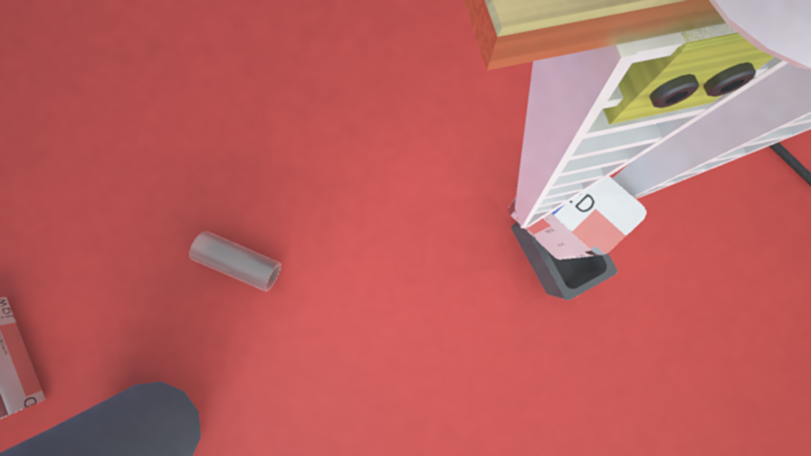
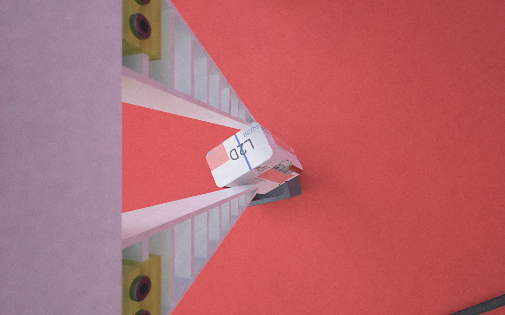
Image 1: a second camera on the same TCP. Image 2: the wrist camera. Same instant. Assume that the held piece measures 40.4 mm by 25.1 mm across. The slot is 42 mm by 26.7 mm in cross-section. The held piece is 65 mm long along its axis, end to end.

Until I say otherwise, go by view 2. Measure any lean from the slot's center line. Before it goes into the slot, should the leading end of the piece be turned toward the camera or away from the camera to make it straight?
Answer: toward
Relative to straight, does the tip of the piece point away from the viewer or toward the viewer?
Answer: away
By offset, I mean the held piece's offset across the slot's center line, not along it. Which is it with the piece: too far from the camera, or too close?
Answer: Too close to the camera, 20.2 mm.
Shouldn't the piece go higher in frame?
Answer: No
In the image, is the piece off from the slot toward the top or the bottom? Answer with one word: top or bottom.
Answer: top
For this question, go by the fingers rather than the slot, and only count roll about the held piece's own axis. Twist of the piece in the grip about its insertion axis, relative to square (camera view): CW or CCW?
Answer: CCW
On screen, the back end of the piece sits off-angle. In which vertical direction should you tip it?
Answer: Down
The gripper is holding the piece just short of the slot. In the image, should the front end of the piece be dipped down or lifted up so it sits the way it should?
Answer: up
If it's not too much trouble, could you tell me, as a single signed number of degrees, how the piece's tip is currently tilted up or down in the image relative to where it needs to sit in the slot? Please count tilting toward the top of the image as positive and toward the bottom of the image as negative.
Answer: -9°
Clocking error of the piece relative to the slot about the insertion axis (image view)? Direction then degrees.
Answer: CCW 16 deg
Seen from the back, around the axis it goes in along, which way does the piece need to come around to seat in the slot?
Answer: Clockwise
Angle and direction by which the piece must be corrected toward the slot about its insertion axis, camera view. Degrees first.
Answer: 16° clockwise
